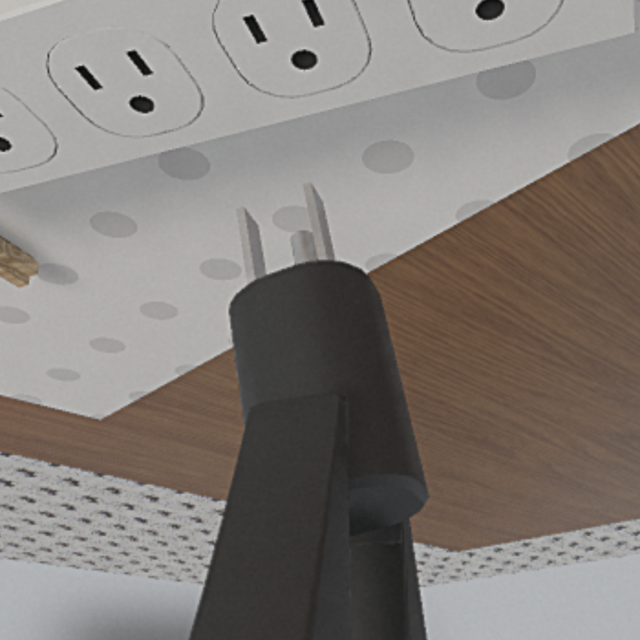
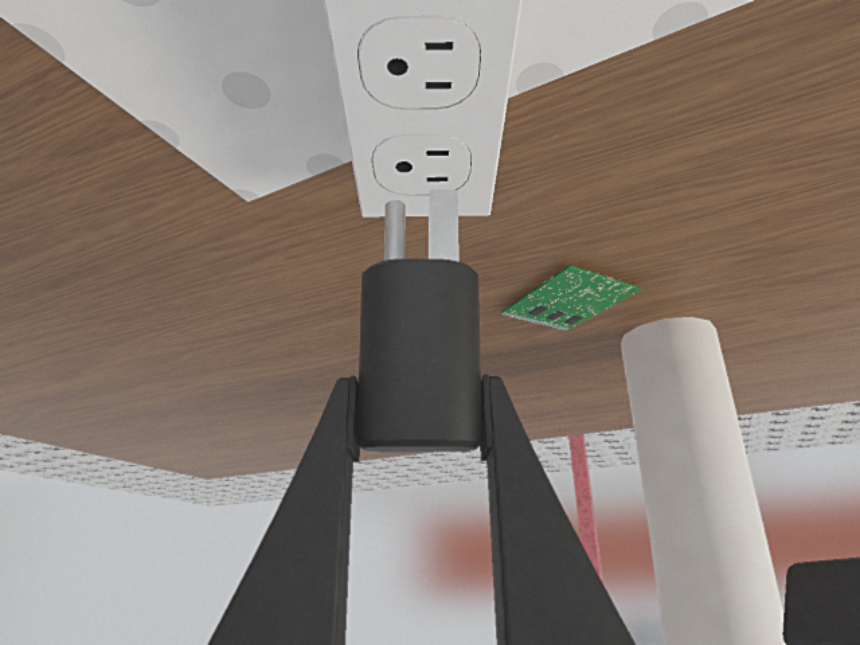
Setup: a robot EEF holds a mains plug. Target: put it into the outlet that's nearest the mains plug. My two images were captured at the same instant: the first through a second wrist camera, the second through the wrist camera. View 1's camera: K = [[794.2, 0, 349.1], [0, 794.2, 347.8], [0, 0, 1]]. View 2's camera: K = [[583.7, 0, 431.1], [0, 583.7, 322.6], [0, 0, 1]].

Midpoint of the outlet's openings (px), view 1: [293, 39]
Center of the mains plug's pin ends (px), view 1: [290, 219]
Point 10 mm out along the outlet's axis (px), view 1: [292, 76]
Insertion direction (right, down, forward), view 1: [-0.01, -0.90, 0.43]
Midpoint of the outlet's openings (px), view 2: [419, 66]
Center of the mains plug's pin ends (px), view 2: [420, 203]
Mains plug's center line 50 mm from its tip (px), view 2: [419, 419]
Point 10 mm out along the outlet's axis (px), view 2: [419, 94]
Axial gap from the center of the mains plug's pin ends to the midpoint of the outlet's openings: 44.7 mm
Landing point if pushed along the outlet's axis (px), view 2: [419, 67]
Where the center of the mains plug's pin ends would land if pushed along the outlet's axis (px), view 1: [294, 39]

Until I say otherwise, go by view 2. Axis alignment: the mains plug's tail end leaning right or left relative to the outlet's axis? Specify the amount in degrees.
Left, 1°

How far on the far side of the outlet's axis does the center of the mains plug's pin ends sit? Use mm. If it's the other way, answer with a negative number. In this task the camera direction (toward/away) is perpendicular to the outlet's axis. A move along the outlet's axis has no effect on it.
+0.1

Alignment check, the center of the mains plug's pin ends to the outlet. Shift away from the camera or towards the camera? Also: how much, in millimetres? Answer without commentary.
Towards, 0.1 mm

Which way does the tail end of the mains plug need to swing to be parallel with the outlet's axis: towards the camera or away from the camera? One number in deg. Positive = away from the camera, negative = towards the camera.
-10

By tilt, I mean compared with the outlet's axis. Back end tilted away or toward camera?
away

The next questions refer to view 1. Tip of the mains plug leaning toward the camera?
No

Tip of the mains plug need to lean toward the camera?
Yes
